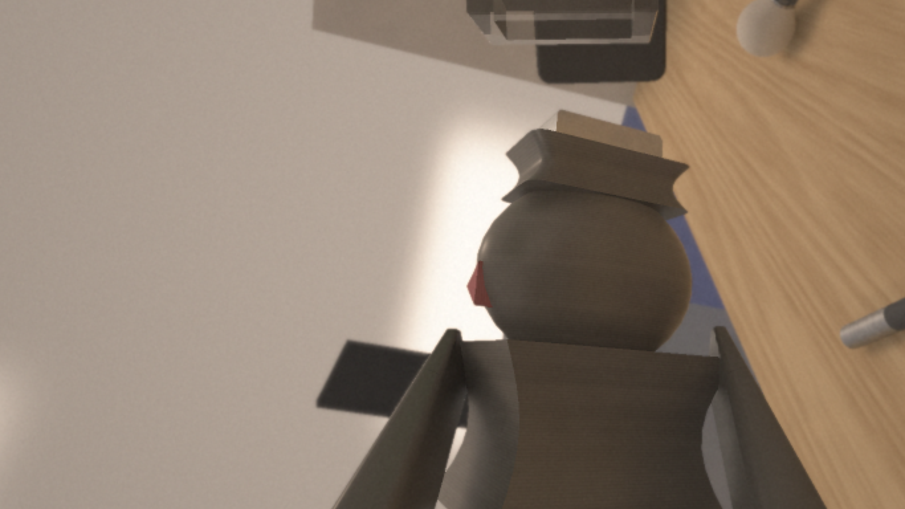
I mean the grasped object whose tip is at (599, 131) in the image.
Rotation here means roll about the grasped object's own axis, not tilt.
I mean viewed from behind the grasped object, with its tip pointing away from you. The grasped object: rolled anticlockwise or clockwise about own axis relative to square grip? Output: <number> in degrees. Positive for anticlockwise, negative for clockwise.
-28
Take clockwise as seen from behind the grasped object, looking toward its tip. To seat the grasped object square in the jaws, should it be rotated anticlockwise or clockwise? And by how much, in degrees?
28 deg anticlockwise
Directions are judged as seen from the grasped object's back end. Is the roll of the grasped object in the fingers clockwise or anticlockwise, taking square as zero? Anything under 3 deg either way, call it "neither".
clockwise
